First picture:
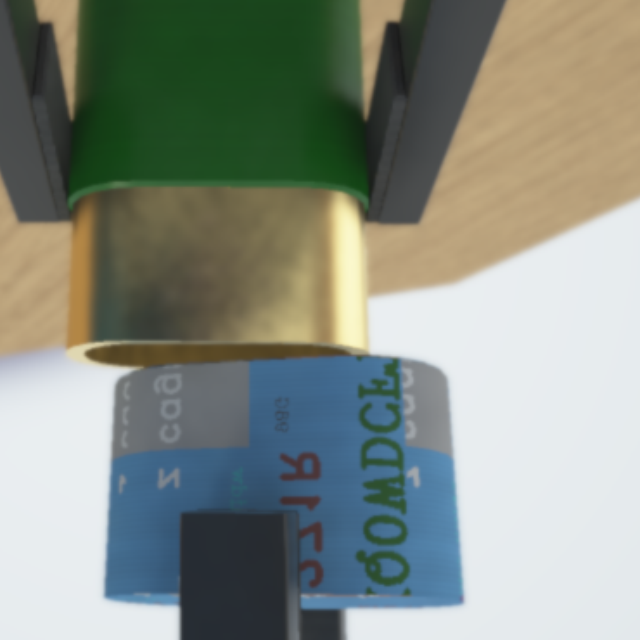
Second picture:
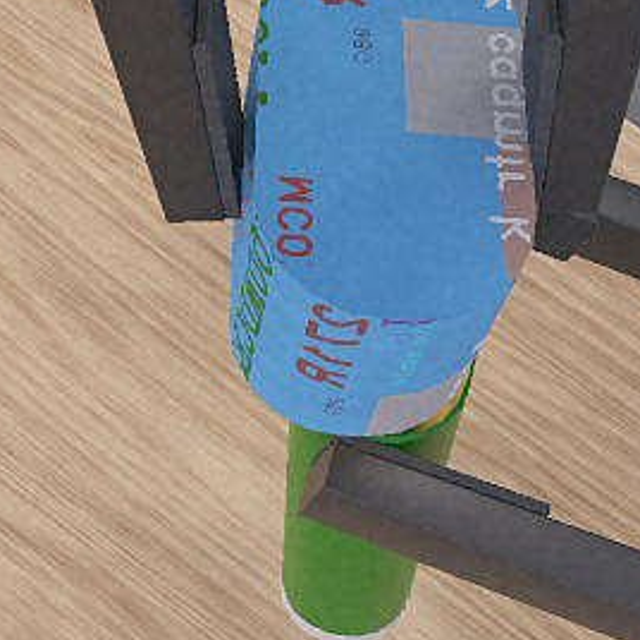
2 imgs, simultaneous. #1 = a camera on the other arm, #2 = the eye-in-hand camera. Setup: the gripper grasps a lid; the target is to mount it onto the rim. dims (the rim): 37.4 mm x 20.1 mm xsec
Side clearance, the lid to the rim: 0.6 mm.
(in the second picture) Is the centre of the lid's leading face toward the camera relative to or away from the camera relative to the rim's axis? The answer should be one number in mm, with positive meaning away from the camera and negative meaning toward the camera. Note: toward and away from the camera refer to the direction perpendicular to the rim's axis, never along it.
-7

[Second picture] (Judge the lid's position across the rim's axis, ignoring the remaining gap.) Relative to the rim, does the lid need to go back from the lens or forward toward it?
Back from the lens, 7 mm.

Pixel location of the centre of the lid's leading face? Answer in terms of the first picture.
[278, 384]

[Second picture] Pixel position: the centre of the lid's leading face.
[350, 247]

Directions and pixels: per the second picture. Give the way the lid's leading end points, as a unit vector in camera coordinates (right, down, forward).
[-0.17, 0.50, 0.85]

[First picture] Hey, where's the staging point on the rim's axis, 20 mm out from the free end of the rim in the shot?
[217, 524]

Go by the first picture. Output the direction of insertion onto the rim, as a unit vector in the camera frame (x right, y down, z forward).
[0.01, -0.96, 0.30]

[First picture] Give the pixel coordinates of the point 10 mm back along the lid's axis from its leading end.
[279, 463]

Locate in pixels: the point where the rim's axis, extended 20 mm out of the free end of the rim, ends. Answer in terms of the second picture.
[433, 104]

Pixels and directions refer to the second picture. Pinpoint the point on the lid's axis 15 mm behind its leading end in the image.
[374, 173]

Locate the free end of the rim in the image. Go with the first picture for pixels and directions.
[217, 356]

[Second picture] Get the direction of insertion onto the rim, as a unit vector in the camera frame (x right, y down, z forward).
[-0.07, 0.52, 0.85]

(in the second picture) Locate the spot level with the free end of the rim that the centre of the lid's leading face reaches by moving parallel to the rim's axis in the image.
[349, 259]

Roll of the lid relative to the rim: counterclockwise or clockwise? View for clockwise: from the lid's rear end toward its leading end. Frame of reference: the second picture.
counterclockwise

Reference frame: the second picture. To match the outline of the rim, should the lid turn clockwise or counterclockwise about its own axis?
clockwise

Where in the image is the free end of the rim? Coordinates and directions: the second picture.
[414, 210]

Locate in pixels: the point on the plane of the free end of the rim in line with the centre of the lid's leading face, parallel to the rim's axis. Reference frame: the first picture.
[278, 364]

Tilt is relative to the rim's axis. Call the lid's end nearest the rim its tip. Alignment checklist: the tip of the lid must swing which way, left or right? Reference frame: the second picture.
right
